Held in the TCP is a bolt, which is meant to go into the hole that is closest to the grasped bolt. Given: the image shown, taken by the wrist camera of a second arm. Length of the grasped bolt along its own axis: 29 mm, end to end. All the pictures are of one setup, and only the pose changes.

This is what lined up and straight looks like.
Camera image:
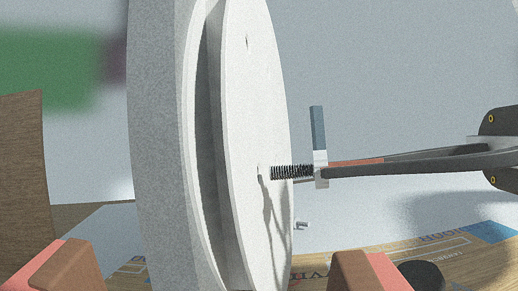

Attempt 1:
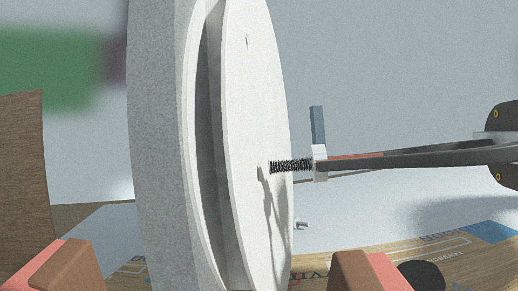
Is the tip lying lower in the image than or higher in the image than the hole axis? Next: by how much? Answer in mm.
Higher, 2.9 mm
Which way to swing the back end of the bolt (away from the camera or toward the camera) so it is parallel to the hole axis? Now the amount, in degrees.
Toward, 5 deg
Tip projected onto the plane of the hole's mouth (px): (259, 168)
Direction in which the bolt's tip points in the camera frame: [-0.99, 0.09, 0.11]
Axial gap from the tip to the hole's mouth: 4.9 mm

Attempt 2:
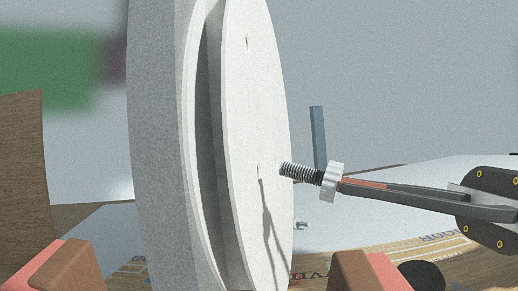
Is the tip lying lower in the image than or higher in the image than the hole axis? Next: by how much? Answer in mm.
Higher, 2.4 mm
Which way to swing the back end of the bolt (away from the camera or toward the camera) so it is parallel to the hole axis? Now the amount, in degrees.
Away, 10 deg
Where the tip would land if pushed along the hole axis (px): (257, 169)
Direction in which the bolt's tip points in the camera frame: [-0.90, -0.24, 0.37]
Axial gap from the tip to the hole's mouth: 11.9 mm

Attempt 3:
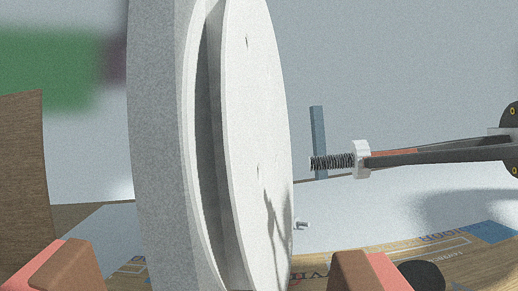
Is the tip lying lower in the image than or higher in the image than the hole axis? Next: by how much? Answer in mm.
Higher, 3.2 mm
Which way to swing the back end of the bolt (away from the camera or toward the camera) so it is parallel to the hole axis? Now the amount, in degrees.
Toward, 4 deg
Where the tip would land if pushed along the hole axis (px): (257, 167)
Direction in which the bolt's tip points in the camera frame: [-0.99, 0.08, 0.13]
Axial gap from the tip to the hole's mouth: 25.4 mm
